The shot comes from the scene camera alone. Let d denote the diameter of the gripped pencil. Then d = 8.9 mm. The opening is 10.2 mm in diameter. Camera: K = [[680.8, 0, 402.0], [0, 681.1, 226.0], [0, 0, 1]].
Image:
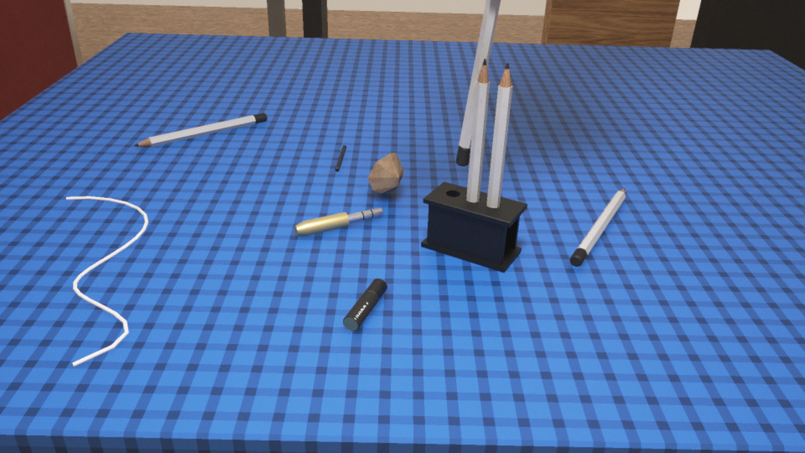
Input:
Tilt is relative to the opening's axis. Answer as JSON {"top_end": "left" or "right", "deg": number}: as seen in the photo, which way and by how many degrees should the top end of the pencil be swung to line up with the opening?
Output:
{"top_end": "left", "deg": 6}
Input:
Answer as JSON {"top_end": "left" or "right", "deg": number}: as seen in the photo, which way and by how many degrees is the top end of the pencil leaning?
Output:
{"top_end": "right", "deg": 6}
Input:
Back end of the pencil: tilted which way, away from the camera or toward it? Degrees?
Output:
Away from the camera, 3°
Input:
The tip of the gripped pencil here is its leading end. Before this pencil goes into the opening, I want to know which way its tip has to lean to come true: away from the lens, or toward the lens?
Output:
Away from the lens
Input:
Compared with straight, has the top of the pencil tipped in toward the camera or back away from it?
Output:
It has tipped 3 degrees back away from the camera.
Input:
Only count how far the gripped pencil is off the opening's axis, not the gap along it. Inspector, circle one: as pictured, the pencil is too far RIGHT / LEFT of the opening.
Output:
Right
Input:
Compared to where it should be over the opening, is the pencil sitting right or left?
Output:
right
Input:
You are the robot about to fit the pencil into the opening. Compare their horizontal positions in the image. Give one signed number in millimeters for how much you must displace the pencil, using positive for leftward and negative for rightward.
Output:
+4.5 mm
